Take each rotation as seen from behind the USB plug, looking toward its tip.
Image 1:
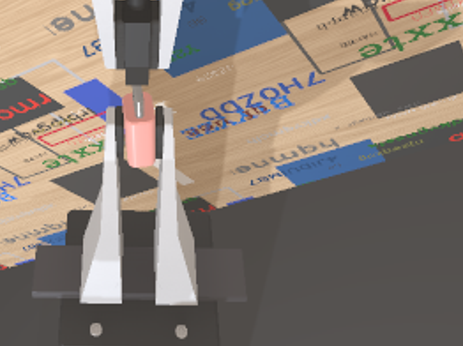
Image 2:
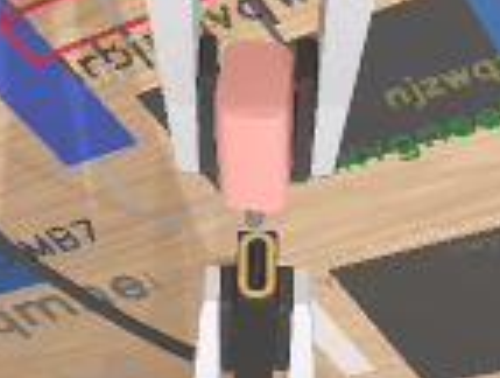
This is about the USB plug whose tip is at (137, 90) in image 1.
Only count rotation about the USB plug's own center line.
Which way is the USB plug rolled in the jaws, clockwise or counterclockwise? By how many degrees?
Clockwise, 7 deg
